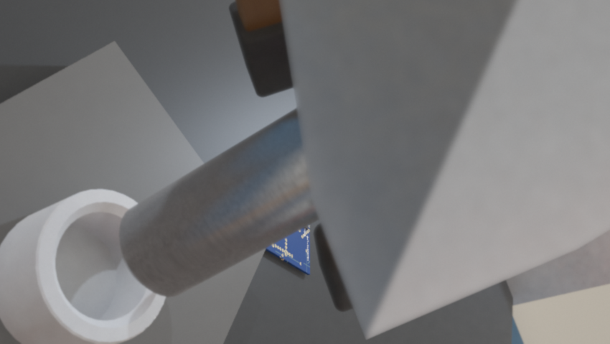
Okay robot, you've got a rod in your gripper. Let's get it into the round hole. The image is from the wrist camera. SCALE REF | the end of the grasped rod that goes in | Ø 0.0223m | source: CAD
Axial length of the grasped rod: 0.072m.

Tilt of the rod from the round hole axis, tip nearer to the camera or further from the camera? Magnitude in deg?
Nearer, 8.2°
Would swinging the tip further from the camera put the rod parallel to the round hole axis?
Yes
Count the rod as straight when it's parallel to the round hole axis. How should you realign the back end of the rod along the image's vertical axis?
Tilt it down
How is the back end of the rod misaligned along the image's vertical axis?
Tilted up
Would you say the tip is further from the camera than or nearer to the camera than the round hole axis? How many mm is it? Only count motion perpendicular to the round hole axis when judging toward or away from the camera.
Nearer, 4.0 mm
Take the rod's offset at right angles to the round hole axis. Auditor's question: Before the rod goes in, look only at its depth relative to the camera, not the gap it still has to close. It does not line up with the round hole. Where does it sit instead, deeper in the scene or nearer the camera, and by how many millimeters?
Nearer the camera, 4.0 mm
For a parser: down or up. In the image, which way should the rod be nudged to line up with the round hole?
up
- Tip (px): (152, 252)
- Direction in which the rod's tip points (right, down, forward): [-0.85, 0.49, 0.21]
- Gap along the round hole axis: 17.0 mm
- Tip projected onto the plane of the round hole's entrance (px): (100, 271)
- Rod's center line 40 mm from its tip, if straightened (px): (299, 199)
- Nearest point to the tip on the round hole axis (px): (163, 243)
